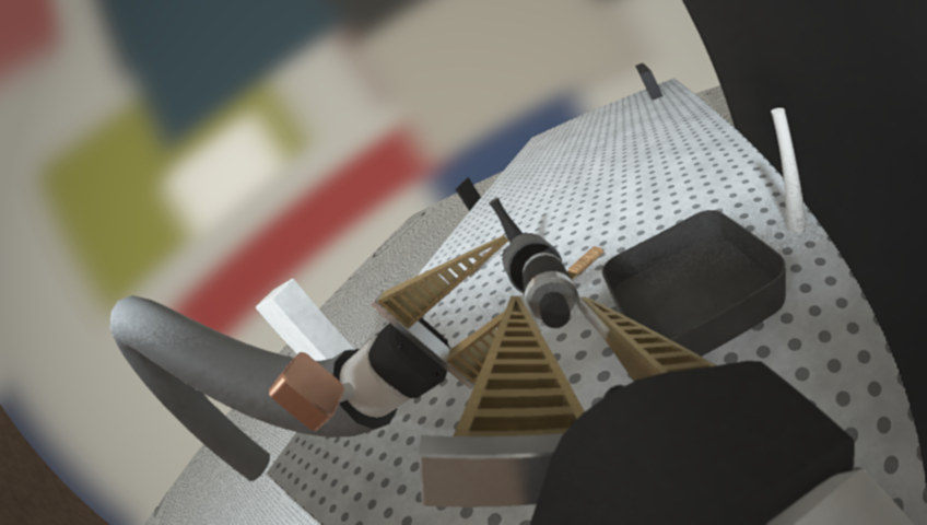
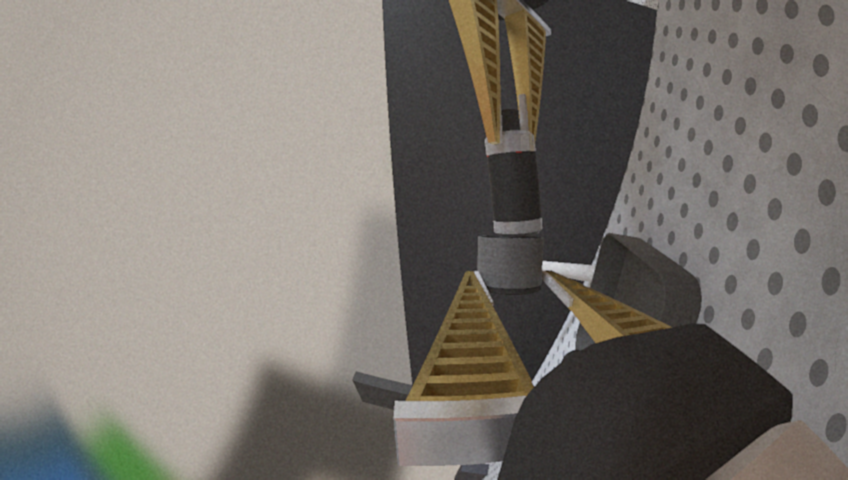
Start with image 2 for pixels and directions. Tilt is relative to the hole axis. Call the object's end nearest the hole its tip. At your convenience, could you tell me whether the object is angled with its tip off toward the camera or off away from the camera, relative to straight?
Away
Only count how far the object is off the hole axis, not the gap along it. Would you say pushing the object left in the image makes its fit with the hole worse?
No
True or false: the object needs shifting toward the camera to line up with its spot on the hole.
True
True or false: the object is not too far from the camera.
False
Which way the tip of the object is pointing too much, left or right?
It points too much to the right.
